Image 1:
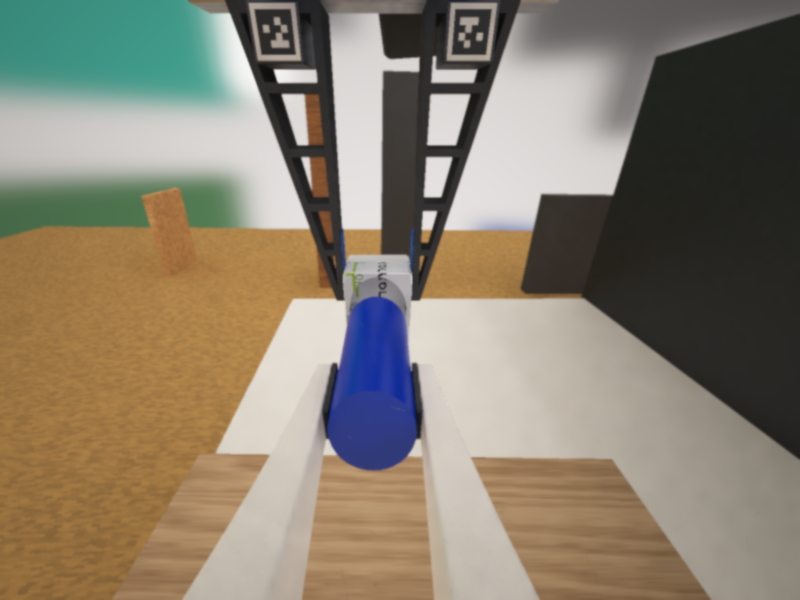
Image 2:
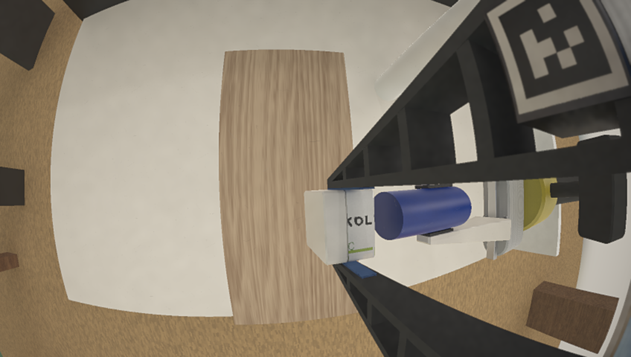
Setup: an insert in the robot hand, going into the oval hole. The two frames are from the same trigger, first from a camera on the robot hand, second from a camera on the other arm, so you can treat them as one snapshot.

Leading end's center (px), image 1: (376, 331)
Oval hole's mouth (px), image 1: (377, 311)
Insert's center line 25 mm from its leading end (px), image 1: (375, 368)
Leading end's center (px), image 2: (384, 215)
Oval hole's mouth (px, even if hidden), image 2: (356, 219)
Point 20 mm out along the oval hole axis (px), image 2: (388, 215)
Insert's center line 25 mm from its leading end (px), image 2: (418, 211)
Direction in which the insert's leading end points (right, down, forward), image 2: [-0.97, 0.04, -0.24]
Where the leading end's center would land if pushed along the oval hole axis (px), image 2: (356, 219)
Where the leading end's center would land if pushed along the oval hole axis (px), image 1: (377, 311)
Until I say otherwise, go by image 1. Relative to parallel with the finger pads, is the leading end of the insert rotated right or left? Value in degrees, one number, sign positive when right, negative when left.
0
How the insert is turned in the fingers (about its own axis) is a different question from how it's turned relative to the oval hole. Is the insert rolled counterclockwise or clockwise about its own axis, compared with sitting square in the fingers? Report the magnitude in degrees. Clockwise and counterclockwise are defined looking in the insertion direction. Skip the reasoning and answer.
0°
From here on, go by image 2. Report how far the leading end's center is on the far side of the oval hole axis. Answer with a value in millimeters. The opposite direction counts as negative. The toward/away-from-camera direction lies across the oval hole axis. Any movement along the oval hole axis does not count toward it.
-0.1
